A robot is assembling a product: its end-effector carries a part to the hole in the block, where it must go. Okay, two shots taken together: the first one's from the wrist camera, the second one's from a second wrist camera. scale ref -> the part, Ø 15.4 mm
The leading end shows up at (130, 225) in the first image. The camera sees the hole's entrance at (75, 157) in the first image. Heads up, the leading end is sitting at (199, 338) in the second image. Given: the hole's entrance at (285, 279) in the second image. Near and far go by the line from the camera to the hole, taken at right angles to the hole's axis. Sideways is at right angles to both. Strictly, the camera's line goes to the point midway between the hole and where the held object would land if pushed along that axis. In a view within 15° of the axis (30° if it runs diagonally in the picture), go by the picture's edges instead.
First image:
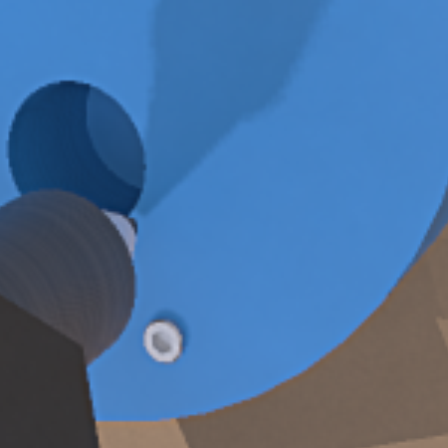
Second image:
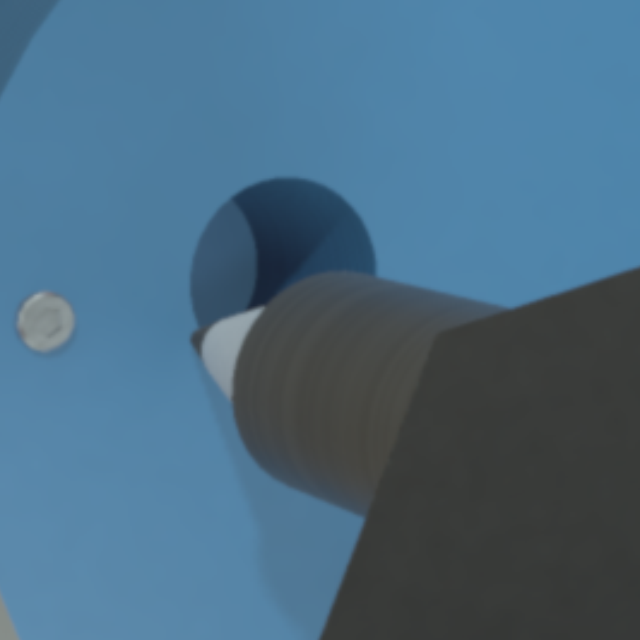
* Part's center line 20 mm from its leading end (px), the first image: (68, 267)
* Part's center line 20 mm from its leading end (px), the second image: (314, 375)
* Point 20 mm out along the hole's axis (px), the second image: (403, 291)
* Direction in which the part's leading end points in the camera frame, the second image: [-0.59, -0.01, 0.81]
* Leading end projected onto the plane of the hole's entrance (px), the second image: (189, 337)
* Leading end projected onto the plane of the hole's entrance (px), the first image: (137, 221)
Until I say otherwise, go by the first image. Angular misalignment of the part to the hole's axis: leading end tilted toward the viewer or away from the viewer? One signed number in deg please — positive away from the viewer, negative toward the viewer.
4
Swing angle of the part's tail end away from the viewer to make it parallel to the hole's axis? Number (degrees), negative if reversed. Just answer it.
4
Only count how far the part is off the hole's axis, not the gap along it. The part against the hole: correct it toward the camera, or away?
away
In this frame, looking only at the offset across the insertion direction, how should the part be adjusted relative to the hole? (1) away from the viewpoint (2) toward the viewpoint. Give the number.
1
